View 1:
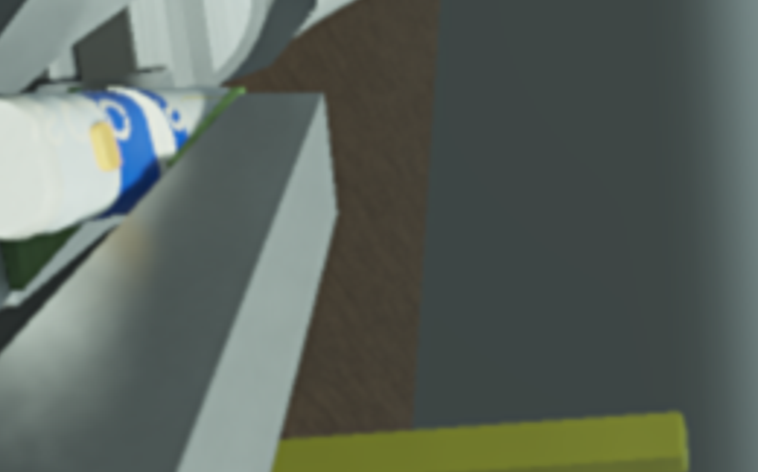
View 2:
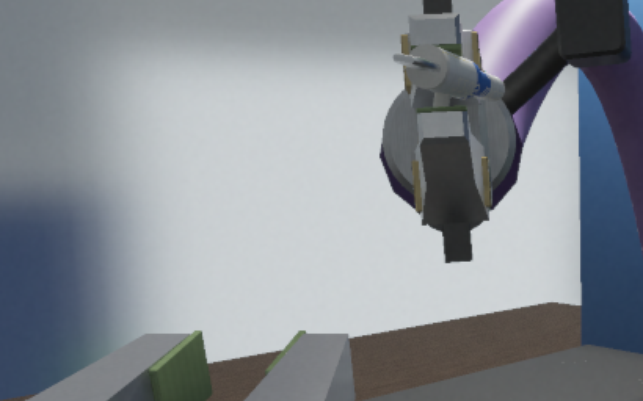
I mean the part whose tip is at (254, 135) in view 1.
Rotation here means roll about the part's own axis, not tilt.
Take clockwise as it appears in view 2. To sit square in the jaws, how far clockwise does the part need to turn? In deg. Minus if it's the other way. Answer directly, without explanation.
-16

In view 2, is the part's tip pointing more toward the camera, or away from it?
Toward

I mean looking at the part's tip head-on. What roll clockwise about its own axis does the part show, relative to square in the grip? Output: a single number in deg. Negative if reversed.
16
